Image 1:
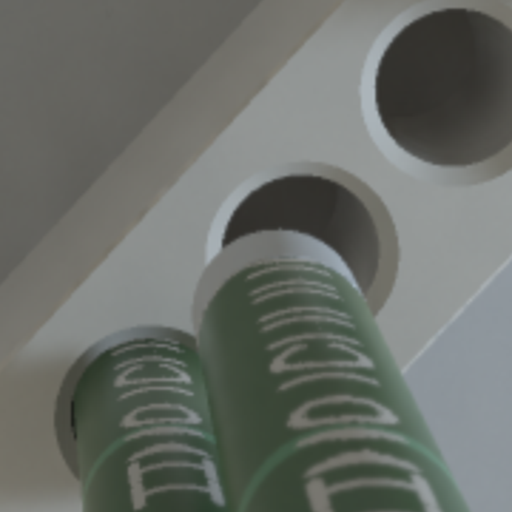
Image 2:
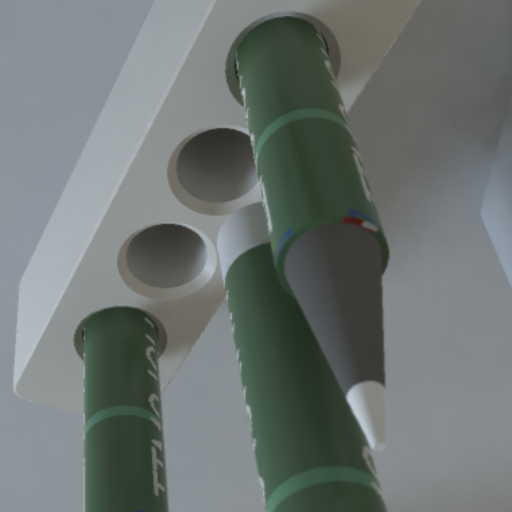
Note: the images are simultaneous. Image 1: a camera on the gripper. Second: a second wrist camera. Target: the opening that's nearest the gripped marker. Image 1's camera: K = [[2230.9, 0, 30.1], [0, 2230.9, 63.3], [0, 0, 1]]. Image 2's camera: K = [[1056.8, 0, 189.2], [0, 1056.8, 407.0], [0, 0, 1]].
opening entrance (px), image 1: (302, 256)
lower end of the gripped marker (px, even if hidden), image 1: (275, 309)
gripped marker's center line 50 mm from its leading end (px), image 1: (334, 483)
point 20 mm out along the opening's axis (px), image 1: (328, 303)
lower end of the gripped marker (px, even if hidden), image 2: (261, 236)
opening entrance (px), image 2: (220, 171)
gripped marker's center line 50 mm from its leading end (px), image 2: (310, 446)
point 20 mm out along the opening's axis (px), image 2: (230, 236)
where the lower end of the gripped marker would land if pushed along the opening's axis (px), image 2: (248, 164)
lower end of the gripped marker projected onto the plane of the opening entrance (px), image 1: (251, 256)
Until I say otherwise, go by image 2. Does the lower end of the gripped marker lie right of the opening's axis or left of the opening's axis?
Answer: right
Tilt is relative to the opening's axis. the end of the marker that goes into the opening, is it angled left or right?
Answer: left
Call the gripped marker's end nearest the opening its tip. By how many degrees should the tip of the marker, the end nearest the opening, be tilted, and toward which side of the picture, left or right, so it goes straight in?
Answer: 2° to the right
